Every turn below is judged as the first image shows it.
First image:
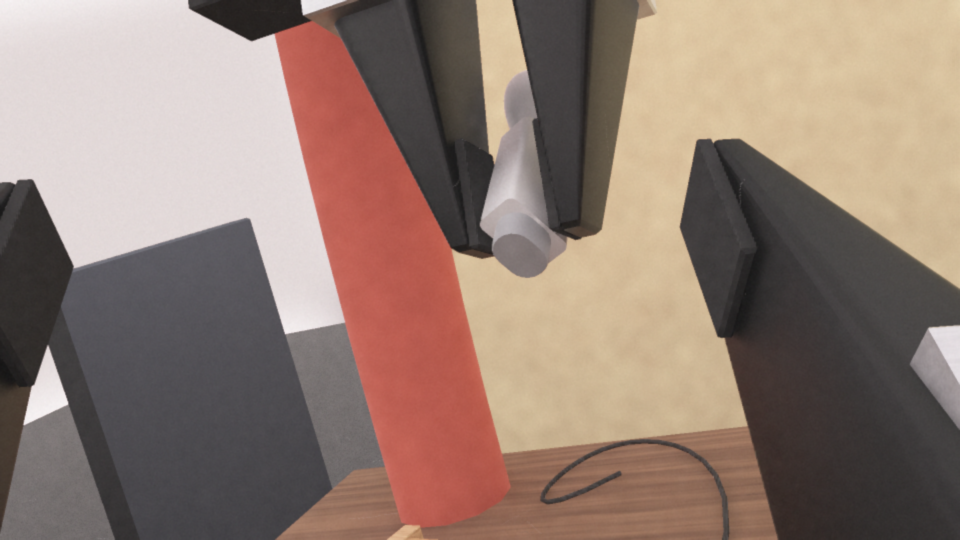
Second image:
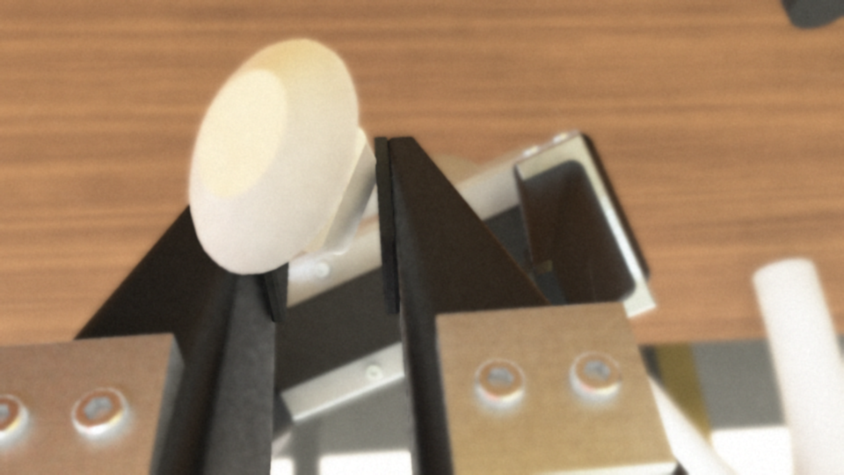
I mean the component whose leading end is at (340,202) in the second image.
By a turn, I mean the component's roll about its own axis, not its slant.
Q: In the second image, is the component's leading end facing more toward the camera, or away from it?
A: away
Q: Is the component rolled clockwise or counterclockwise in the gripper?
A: counterclockwise
